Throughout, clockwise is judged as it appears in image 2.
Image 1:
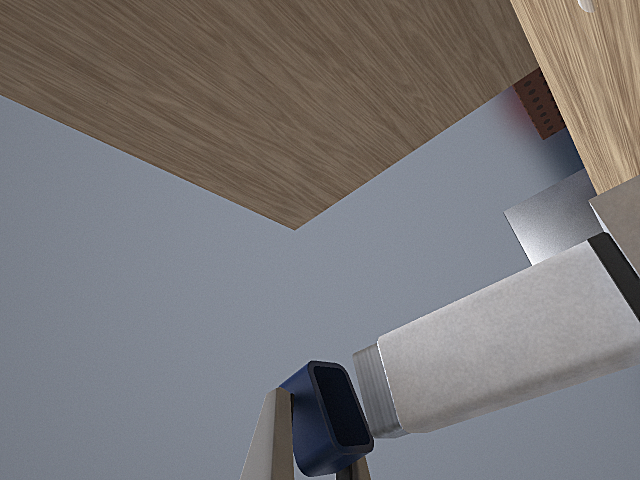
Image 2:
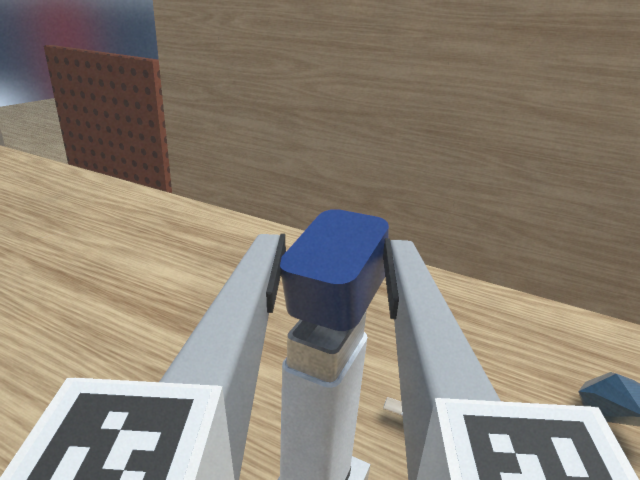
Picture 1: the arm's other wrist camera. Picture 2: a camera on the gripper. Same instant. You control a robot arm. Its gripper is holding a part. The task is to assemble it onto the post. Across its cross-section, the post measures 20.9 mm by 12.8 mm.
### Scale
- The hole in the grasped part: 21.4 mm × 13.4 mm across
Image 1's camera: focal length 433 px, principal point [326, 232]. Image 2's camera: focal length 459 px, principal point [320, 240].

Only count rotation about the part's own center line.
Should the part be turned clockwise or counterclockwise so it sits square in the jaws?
Counterclockwise
